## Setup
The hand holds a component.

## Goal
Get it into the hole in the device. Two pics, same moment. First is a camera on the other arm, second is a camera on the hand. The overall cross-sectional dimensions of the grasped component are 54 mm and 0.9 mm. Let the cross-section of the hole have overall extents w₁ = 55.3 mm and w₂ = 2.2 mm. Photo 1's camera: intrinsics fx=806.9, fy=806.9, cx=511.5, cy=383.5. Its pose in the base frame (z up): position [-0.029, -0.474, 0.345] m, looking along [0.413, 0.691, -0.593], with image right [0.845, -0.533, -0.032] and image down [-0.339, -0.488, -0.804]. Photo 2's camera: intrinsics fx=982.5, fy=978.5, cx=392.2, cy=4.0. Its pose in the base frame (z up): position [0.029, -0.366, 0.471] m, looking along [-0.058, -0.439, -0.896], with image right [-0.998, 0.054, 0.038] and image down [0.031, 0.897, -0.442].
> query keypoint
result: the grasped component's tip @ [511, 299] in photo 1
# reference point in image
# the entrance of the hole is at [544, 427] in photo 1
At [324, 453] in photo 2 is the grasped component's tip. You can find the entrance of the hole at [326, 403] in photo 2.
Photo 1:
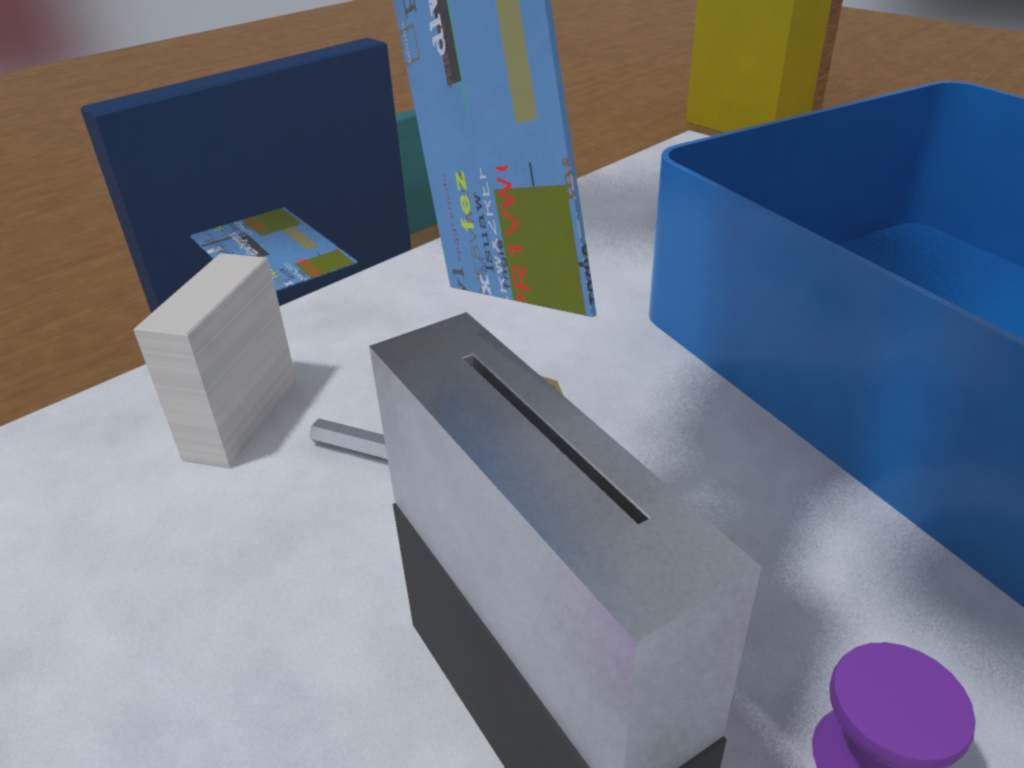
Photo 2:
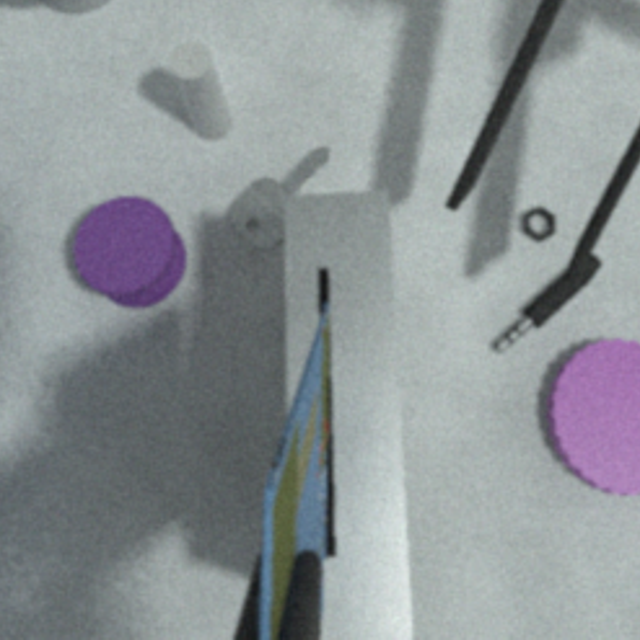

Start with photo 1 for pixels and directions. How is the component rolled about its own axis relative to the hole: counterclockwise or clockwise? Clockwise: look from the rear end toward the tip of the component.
Clockwise
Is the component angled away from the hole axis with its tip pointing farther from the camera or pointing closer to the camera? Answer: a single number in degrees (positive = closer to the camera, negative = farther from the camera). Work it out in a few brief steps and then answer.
If it were straight, the component would be seen about 60° from end-on
It's seen about 79° from end-on
Its rear end leans 79 - 60 = 19° farther from the camera, so its tip points closer to the camera
Final answer: 19
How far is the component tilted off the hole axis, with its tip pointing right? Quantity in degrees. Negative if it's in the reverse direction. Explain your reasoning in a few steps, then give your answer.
Tip at [511, 299]
30 mm back along its center line: [479, 119]
If it were straight, that would be at [504, 126]
The difference has a component of 27.5 px left
At about 6.4 px/mm, that's 27.5 / 6.4 = 4.3 mm
Its rear end leans asin(4.3 / 30) = 8° that way, so its tip points right
Final answer: 8
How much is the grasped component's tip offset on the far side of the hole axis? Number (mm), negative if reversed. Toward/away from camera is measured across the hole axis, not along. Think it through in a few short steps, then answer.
Tip at [511, 299], hole at [544, 427]
Gap along the axis ≈ 21.6 mm
Pushed straight in, it lands at [515, 399]
Its miss has a component of 28.9 px farther from the camera
Scale that way ≈ 3.39 px/mm
Offset = 28.9 / 3.39 = 8.5 mm
Final answer: 8.5
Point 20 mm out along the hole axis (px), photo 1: [543, 333]
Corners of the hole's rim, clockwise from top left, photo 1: [464, 358], [473, 354], [648, 516], [637, 522]
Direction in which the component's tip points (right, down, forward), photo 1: [0.17, 0.94, 0.28]
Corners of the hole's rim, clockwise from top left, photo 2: [318, 269], [328, 269], [335, 554], [324, 555]
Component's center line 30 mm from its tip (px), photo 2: [310, 526]
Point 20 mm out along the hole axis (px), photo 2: [324, 395]
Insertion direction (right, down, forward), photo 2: [-0.04, 0.44, 0.90]
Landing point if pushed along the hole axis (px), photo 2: [326, 457]
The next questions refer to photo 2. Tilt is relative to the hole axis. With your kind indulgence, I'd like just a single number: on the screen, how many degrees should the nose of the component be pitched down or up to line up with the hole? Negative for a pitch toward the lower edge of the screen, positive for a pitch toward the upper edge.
-21°
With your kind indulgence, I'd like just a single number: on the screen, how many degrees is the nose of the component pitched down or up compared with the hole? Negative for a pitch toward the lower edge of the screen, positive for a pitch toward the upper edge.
+21°
